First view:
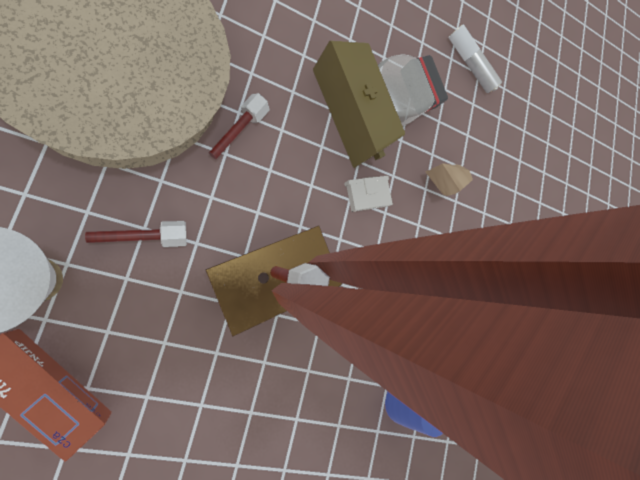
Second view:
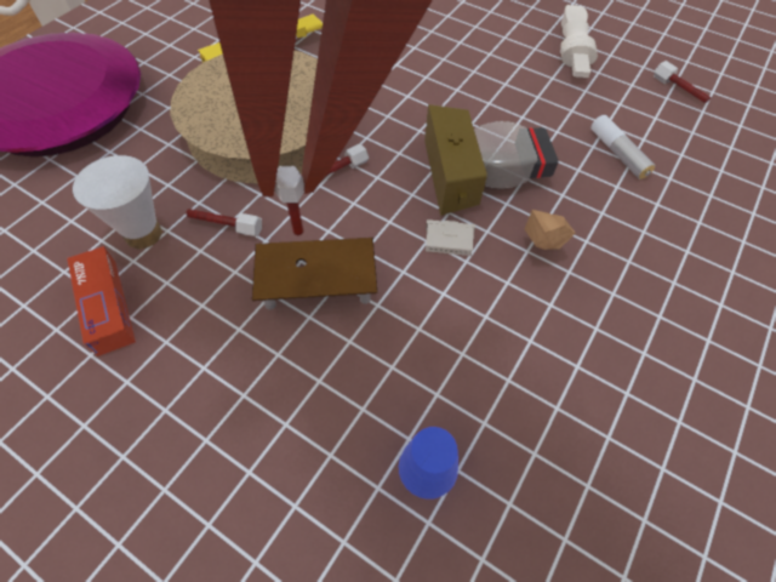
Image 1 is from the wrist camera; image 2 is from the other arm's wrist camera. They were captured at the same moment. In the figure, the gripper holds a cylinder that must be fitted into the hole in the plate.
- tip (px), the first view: (276, 272)
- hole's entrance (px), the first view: (263, 277)
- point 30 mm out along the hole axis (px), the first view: (279, 277)
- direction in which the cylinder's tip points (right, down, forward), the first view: [-0.40, -0.01, 0.91]
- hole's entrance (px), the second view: (300, 262)
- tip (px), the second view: (298, 230)
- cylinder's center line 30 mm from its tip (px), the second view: (289, 189)
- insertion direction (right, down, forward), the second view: [-0.02, 0.53, 0.85]
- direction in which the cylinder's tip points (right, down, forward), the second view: [-0.05, 0.41, 0.91]
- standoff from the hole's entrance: 20.9 mm
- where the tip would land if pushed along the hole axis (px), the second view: (304, 259)
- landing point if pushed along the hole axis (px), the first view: (265, 273)
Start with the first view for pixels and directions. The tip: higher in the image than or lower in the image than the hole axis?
higher
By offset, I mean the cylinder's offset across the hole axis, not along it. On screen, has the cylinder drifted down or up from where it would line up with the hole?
Up
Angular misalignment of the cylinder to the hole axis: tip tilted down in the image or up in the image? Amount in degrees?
up, 7 degrees
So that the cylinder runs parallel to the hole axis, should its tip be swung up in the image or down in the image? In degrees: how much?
down, 7 degrees
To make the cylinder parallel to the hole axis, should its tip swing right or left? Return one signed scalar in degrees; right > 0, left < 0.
4
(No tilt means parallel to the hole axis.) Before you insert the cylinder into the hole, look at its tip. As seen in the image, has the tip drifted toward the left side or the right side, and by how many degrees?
The left side, 4 degrees
